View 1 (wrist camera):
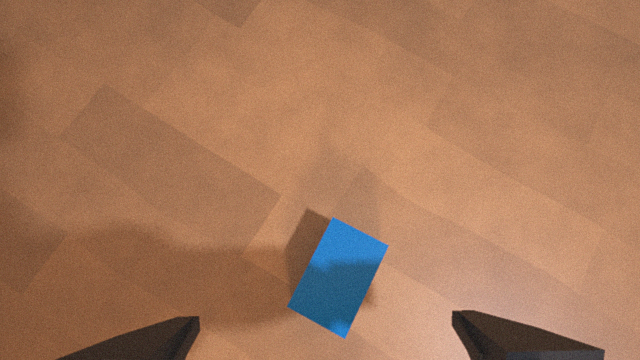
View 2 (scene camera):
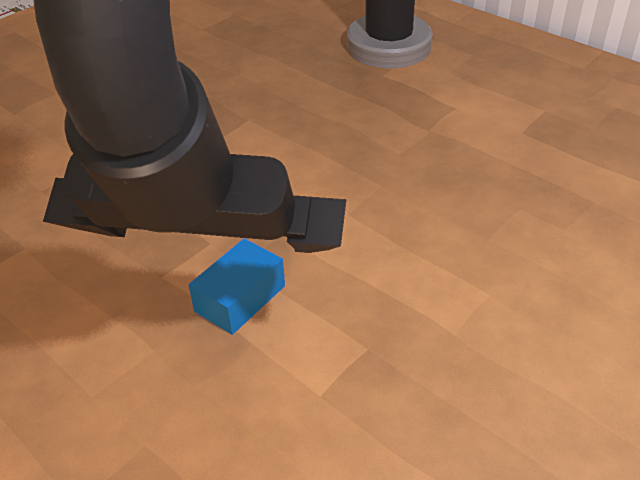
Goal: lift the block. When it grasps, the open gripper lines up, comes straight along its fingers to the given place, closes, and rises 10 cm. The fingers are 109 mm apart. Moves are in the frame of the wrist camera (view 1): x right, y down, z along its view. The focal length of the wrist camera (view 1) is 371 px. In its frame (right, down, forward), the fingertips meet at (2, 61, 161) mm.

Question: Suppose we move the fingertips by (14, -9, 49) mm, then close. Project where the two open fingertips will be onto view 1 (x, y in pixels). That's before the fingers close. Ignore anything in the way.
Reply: (252, 273) and (444, 268)

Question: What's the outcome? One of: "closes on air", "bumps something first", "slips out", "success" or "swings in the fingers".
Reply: slips out
